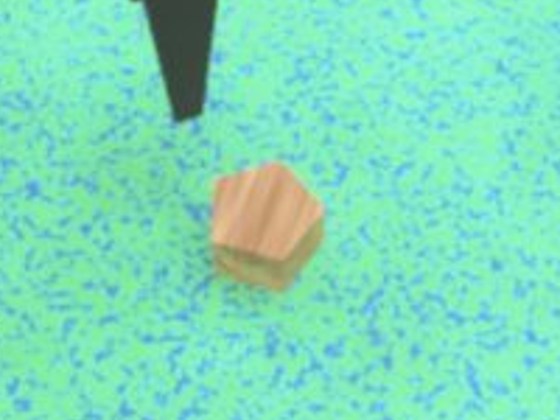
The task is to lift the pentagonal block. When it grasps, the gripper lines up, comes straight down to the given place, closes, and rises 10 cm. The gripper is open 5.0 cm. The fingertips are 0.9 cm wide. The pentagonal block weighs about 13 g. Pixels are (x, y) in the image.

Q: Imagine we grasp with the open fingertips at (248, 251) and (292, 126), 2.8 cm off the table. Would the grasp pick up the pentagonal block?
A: No.
